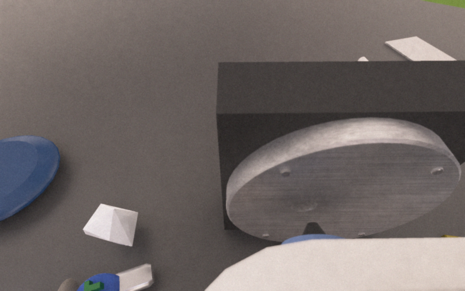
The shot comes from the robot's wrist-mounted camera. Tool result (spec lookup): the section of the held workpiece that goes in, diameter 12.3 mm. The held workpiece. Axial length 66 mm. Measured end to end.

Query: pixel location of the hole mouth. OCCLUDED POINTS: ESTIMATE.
x=304, y=206
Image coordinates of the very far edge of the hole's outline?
x=305, y=211
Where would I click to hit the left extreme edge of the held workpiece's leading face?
x=306, y=224
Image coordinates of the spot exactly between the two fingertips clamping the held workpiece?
x=313, y=251
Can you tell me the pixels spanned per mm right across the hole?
2.0
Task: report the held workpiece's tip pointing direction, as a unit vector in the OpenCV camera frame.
[0.08, -0.75, 0.65]
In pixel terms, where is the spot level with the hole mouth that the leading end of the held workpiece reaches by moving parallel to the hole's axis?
x=307, y=201
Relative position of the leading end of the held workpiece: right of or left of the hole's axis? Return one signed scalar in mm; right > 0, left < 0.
2
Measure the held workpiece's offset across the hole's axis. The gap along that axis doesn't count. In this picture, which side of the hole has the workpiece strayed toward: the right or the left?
It has strayed toward the right.
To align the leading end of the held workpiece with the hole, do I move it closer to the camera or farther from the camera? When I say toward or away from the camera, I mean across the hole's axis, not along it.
Farther
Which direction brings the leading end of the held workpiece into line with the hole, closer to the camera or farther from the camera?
Farther
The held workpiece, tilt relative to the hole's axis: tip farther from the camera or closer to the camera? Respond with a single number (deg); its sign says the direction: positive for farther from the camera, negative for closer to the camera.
3
